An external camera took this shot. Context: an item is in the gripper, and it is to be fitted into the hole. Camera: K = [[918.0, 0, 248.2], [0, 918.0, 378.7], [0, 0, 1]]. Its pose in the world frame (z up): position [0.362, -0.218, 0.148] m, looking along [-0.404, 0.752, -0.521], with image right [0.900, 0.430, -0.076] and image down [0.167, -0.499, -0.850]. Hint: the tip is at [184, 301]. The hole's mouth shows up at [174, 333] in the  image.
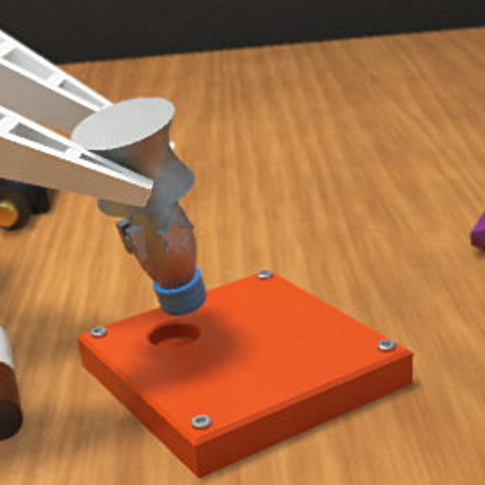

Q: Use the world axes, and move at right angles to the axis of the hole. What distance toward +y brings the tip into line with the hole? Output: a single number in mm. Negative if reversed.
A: -4

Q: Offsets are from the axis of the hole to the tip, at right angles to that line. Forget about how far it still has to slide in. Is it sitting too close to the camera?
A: No

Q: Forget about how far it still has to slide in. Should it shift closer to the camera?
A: Yes

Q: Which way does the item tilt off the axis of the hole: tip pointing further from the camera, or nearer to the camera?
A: Further

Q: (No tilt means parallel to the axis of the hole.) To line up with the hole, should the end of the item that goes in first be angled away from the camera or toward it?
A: toward

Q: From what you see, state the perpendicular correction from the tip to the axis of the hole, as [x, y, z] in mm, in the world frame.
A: [-2.4, -4.3, 0.0]

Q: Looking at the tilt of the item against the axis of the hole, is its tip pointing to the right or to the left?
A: Right

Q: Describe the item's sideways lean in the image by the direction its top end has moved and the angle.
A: Left, 10°

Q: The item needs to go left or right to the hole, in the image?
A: Left

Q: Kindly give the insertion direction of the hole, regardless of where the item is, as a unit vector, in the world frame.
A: [0.00, 0.00, -1.00]
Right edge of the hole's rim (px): [199, 330]
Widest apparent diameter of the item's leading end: 46 px
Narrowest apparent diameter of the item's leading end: 26 px
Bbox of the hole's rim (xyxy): [148, 321, 199, 345]
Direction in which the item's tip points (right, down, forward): [0.23, 0.74, 0.64]
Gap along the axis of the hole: 9 mm
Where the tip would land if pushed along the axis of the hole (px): [187, 328]
